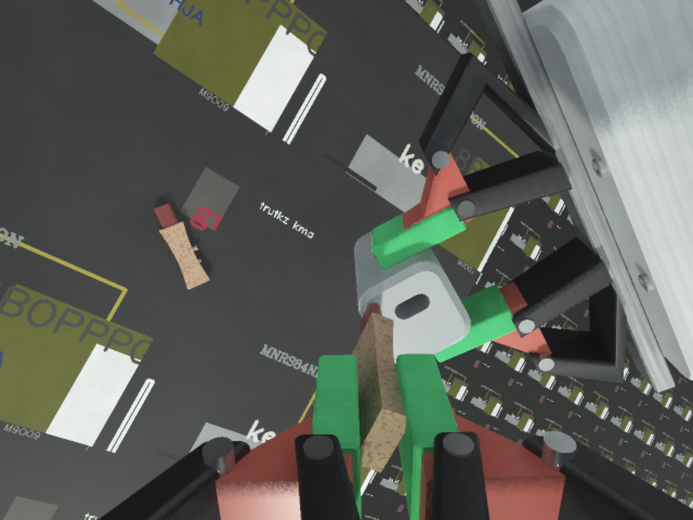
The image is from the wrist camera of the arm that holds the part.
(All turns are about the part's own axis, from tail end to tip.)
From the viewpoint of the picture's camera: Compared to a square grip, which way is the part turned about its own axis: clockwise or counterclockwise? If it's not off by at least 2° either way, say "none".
Clockwise
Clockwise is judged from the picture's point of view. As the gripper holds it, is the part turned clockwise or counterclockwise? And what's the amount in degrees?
Clockwise, 24°
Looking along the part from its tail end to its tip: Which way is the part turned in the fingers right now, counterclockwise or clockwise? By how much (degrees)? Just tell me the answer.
Clockwise, 24°
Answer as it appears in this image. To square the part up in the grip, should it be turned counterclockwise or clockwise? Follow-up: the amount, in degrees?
Counterclockwise, 24°
